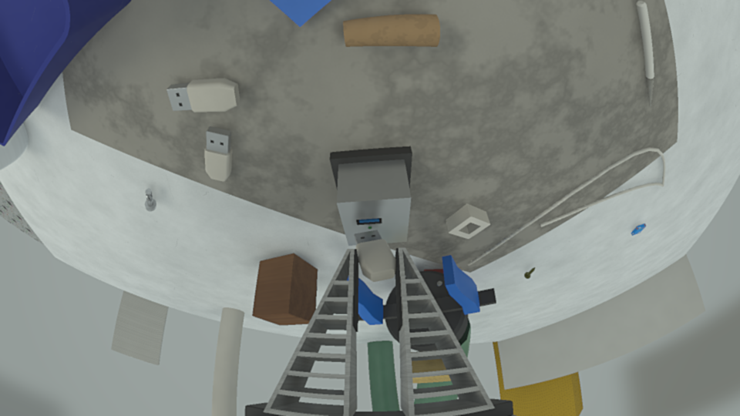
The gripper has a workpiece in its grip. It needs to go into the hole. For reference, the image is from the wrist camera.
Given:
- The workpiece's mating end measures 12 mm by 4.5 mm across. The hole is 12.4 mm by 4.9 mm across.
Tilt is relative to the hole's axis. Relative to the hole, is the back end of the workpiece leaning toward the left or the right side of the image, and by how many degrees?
Toward the right side, 10 degrees
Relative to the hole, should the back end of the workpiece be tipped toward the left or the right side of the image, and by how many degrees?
Toward the left side, 10 degrees
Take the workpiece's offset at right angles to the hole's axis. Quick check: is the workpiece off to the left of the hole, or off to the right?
It's off to the left.
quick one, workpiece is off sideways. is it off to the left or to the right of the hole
to the left
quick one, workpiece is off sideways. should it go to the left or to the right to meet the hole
to the right
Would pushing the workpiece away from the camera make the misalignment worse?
Yes
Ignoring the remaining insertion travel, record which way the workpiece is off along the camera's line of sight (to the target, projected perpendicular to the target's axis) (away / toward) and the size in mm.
Away, 7.8 mm
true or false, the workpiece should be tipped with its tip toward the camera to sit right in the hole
true
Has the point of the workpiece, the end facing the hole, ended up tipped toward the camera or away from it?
Away from it
